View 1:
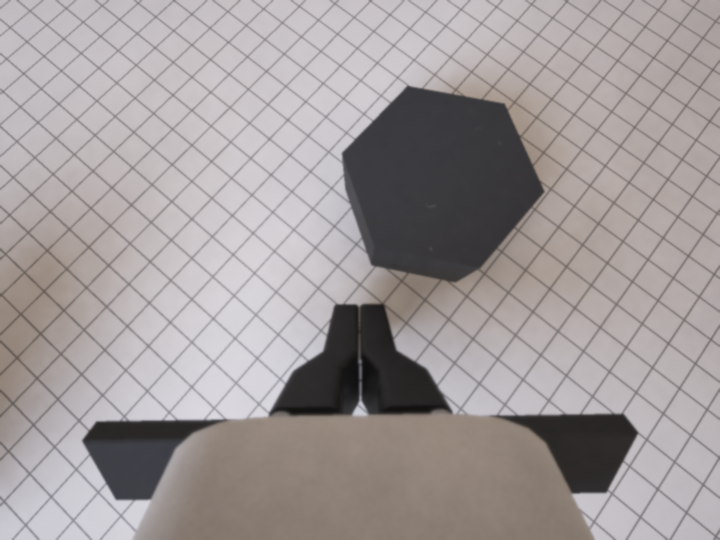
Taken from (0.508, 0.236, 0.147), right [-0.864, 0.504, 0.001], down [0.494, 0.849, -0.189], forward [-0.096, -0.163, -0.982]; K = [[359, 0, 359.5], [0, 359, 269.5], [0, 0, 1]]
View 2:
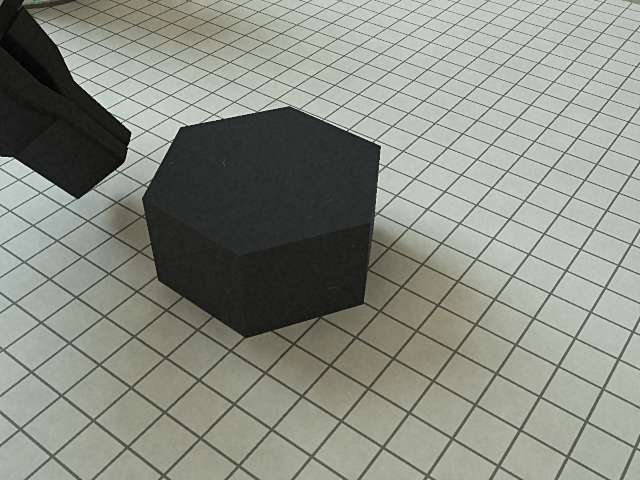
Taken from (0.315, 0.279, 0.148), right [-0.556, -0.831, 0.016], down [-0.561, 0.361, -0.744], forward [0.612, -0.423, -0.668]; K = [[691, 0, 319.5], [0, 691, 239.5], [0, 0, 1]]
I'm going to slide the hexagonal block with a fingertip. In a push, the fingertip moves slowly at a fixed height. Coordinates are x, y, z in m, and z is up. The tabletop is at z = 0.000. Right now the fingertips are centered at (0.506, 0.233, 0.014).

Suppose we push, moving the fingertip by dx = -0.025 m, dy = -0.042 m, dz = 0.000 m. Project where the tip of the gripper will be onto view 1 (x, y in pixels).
(360, 203)

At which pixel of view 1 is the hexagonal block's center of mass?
(433, 190)

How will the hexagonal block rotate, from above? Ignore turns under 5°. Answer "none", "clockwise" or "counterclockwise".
clockwise

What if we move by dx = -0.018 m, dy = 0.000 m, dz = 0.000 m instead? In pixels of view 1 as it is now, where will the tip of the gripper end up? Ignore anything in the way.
(401, 305)

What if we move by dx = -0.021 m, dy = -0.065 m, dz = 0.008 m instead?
(321, 150)

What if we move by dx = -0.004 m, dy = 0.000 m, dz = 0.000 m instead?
(368, 324)

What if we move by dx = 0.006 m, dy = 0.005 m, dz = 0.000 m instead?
(353, 350)
